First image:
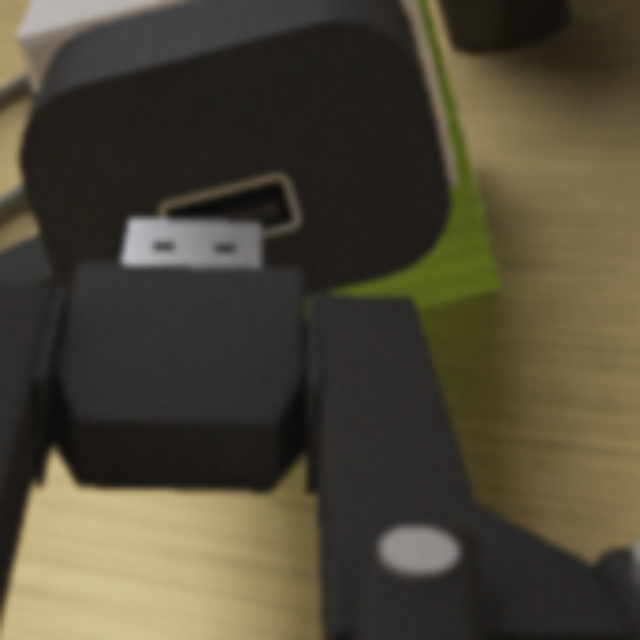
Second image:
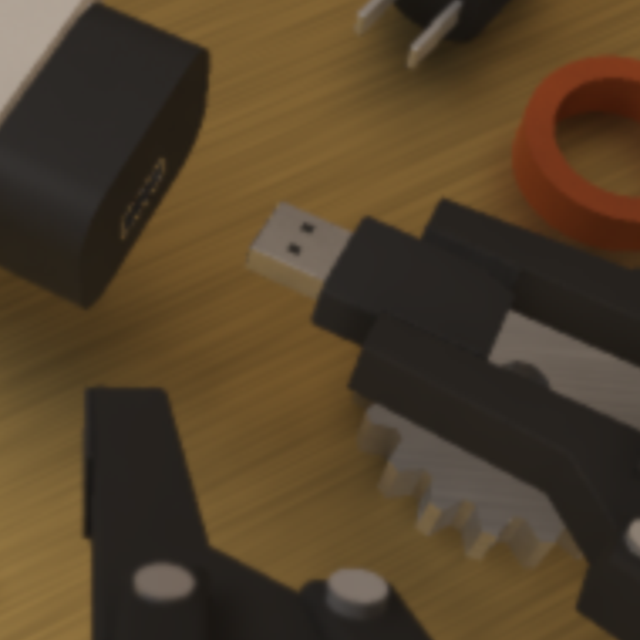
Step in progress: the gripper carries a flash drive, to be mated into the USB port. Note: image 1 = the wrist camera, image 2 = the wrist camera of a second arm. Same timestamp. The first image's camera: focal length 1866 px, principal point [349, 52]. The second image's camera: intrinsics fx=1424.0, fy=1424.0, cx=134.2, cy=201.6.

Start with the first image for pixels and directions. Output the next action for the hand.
Roll the flash drive 17.7° counterclockwise, as seen from its tail end. Move the flash drive 0.29 cm right and 0.62 cm away from the camera. Then guide it straight in.
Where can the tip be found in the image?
[196, 242]
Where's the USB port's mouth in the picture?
[229, 215]
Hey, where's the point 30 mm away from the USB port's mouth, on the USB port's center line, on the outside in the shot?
[218, 357]
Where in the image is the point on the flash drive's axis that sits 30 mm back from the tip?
[180, 411]
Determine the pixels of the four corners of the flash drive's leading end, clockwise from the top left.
[129, 218], [263, 222], [261, 267], [129, 263]
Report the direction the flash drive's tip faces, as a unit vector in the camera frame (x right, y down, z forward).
[-0.04, -0.33, 0.94]
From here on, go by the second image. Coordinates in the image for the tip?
[262, 233]
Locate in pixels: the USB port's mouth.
[141, 198]
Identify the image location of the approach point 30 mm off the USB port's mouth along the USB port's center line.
[317, 280]
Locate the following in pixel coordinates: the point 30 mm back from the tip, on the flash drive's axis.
[452, 319]
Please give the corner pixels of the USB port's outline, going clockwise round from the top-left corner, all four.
[161, 159], [160, 177], [122, 238], [122, 220]
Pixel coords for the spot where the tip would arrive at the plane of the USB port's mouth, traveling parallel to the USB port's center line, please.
[140, 177]
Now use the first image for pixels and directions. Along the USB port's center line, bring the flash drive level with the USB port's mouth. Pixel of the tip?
[205, 157]
